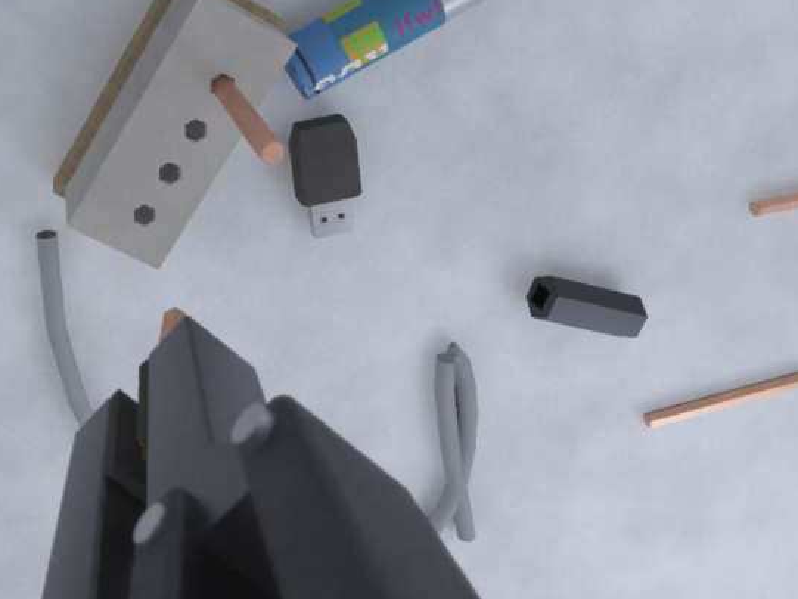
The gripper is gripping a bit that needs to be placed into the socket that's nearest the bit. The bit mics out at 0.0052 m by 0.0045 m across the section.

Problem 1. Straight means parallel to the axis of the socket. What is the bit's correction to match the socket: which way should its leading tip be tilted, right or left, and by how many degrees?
Left, 8 degrees
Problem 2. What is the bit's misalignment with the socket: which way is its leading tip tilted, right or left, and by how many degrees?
Right, 8 degrees
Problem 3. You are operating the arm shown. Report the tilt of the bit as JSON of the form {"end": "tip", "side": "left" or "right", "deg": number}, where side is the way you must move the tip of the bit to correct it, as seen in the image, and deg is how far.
{"end": "tip", "side": "left", "deg": 8}
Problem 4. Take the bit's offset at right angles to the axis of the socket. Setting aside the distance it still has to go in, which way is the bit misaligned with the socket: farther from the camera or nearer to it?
Farther
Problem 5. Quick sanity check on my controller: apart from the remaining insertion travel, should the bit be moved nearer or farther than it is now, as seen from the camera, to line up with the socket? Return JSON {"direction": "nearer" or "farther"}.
{"direction": "nearer"}
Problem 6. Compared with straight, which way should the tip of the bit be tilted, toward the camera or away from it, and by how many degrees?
Toward the camera, 13°
